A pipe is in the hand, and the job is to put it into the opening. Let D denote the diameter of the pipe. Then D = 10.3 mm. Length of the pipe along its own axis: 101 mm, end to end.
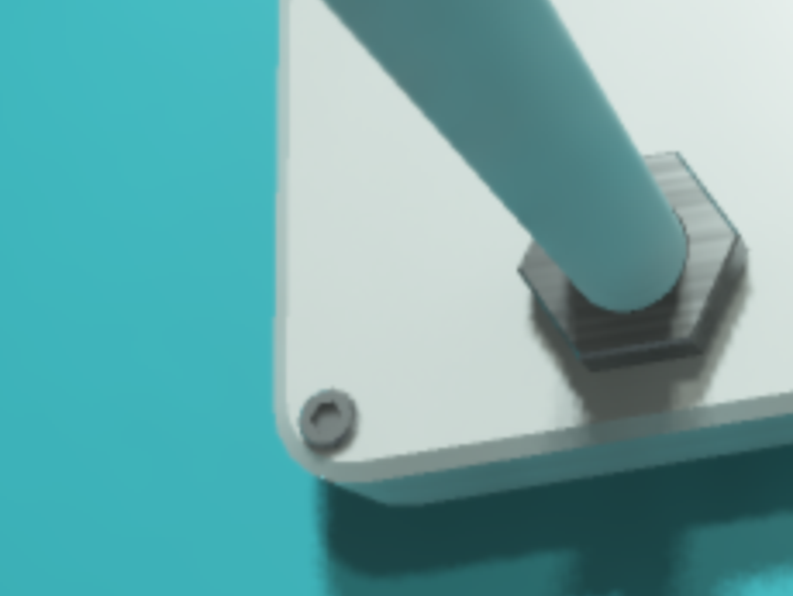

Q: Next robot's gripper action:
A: It's lined up and straight, so slide it straight in.
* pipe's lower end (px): (628, 252)
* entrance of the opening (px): (628, 251)
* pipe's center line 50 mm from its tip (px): (499, 74)
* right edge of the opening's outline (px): (688, 251)
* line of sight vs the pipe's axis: 17°
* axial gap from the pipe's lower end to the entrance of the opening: 0 mm
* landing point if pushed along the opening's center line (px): (628, 252)
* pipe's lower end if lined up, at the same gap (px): (628, 251)
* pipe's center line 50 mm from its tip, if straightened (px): (500, 73)
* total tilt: 0°
